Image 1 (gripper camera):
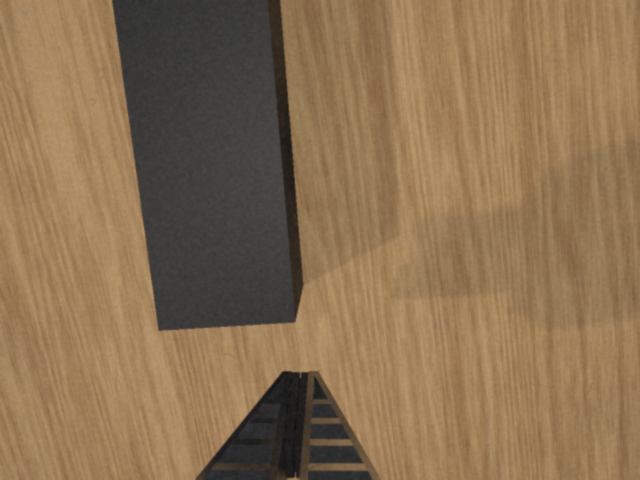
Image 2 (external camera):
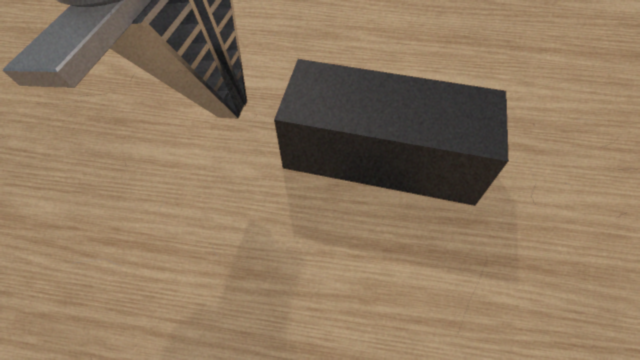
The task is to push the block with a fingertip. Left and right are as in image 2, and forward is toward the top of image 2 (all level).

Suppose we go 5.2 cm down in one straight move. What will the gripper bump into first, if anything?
The table
